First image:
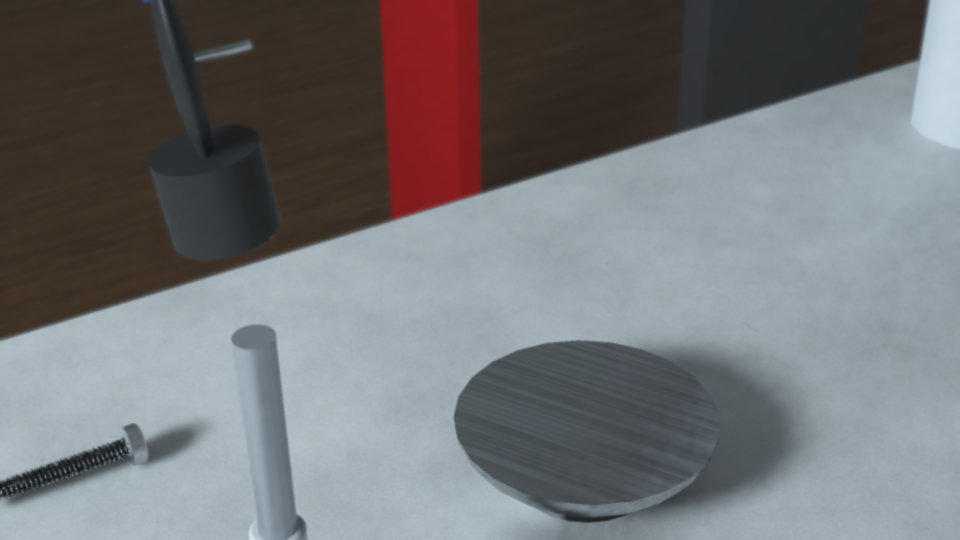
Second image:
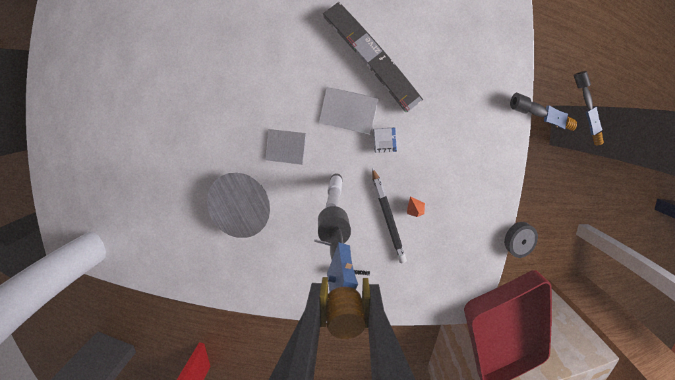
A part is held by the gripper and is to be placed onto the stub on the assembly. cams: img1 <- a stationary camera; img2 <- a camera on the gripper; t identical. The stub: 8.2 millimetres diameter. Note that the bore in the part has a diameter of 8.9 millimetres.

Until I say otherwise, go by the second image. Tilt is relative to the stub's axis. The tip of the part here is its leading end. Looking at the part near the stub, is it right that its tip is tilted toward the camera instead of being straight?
Yes
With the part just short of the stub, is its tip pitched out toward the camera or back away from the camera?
Out toward the camera
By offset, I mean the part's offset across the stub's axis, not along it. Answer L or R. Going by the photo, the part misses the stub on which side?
R
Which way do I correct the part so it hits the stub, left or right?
left
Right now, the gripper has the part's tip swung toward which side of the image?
Left
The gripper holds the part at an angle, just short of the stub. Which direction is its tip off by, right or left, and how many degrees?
Left, 7 degrees
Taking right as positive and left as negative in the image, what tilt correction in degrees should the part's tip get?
7°
